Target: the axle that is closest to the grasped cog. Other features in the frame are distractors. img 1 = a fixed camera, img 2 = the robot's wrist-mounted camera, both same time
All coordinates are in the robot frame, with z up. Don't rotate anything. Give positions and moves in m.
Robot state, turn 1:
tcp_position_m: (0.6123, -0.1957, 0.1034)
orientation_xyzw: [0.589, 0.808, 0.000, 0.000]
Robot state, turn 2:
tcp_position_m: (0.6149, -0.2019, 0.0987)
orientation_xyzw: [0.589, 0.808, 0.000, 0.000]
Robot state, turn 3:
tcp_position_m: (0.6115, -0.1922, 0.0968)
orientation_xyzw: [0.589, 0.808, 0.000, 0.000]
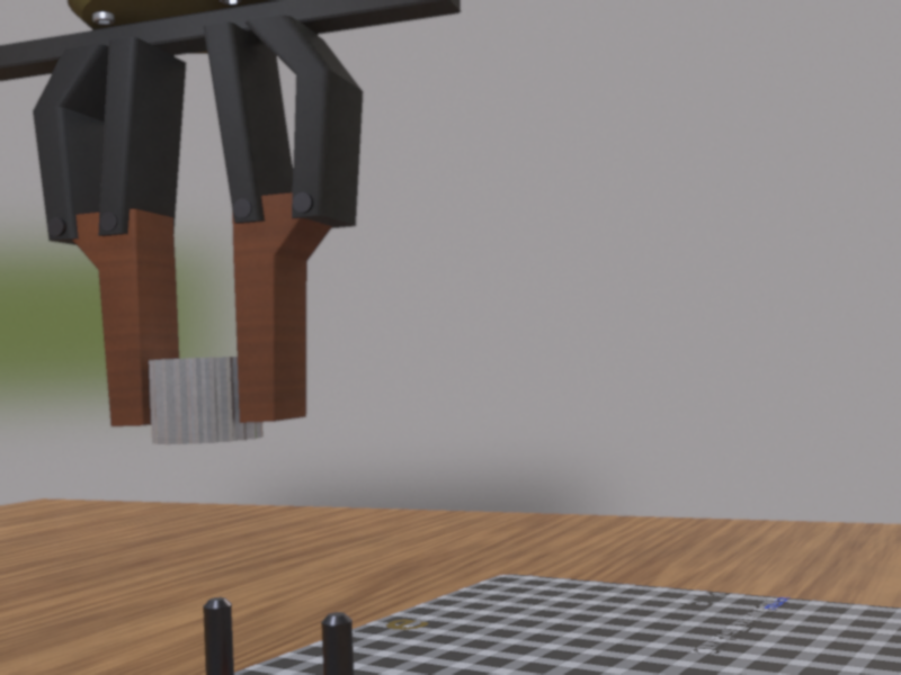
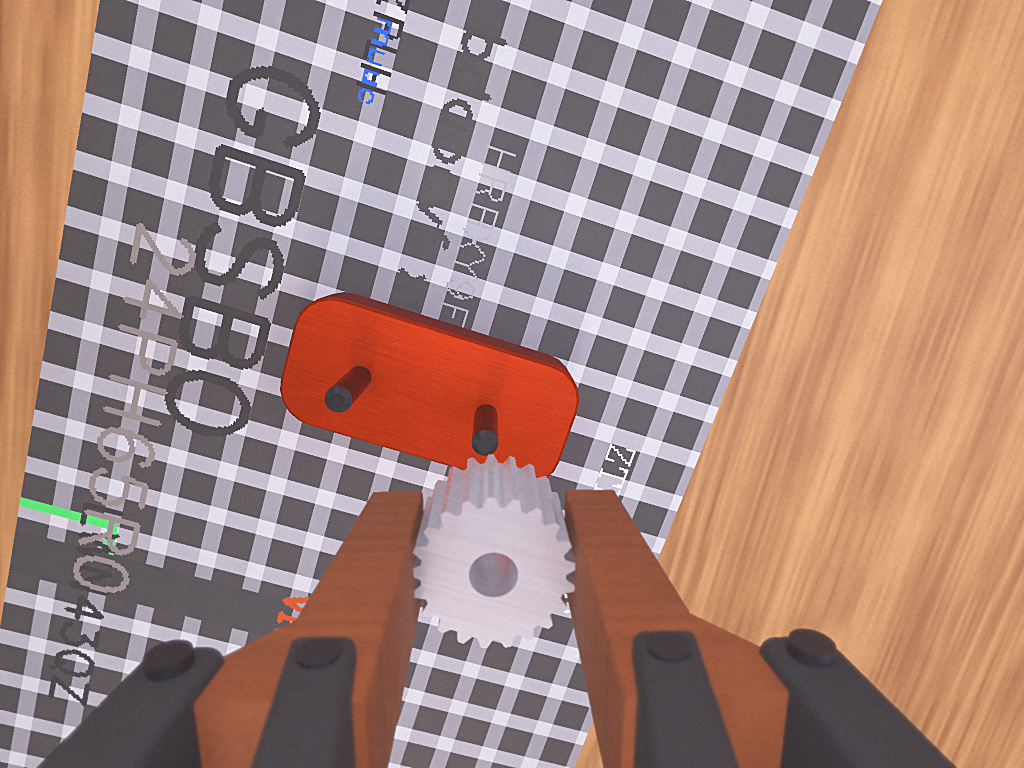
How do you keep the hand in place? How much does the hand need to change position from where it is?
(0.0000, 0.0000, 0.0000)
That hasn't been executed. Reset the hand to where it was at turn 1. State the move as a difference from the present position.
(0.0008, -0.0035, 0.0066)
